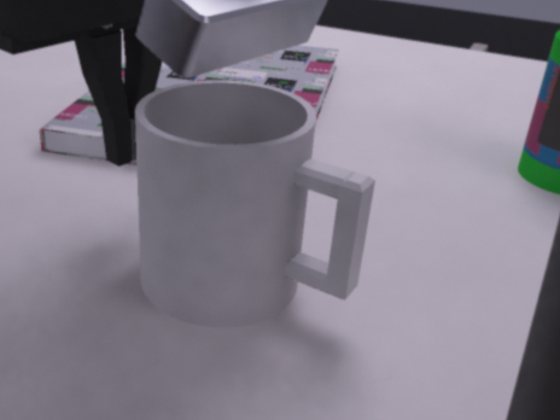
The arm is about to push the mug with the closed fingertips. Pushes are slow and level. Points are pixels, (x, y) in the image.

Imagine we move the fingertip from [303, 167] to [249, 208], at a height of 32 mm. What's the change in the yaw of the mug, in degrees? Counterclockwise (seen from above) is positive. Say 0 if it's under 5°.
0
